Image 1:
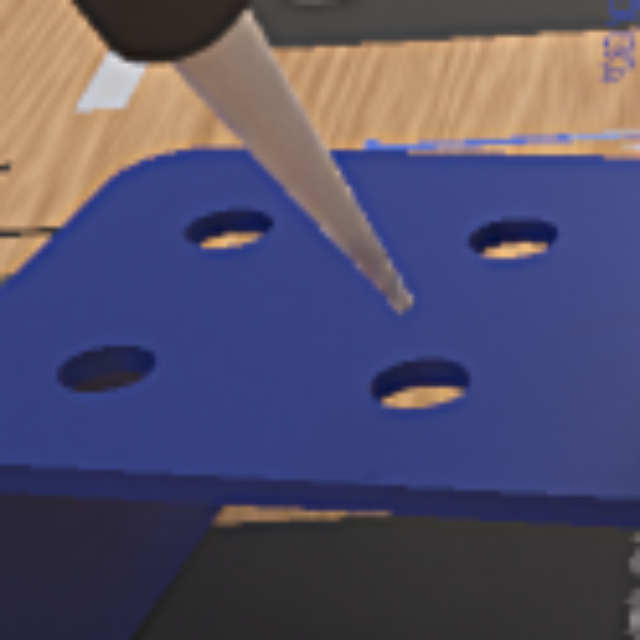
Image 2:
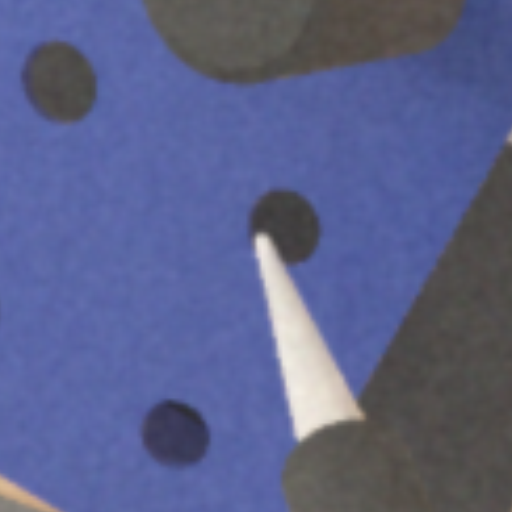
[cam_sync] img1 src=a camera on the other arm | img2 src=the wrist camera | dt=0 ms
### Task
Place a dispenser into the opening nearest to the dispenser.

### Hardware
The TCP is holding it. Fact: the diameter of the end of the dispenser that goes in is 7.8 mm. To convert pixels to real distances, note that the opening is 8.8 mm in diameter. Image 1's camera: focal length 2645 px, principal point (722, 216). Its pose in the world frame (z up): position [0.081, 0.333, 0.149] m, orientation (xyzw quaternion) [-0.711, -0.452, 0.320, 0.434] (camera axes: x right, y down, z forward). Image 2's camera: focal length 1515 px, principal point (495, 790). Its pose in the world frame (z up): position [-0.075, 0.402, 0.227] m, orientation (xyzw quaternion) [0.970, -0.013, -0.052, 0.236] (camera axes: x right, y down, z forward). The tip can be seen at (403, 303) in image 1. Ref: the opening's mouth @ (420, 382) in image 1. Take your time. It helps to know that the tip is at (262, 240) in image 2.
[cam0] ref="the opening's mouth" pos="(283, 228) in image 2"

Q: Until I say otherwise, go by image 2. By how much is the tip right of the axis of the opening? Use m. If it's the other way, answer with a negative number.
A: -0.0008
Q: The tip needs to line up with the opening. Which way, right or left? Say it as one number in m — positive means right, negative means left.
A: +0.0008
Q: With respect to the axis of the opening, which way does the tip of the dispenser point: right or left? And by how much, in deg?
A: 21° left
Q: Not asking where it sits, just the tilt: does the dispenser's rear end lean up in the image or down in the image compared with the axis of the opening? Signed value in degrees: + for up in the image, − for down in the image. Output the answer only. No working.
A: -23
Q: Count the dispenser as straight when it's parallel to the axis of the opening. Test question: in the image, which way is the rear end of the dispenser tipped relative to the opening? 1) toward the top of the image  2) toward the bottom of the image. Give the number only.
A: 2
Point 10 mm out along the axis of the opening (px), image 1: (407, 279)
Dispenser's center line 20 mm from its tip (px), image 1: (307, 171)
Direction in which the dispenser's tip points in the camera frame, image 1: [0.29, 0.55, 0.78]
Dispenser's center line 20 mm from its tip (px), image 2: (298, 340)
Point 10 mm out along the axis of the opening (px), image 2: (263, 239)
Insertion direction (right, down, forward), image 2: [0.10, -0.46, 0.88]
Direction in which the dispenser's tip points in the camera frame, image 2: [-0.28, -0.75, 0.60]
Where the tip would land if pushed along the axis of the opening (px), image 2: (276, 232)
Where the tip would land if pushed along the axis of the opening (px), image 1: (413, 379)
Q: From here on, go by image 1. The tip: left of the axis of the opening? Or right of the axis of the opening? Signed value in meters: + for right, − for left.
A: -0.0006
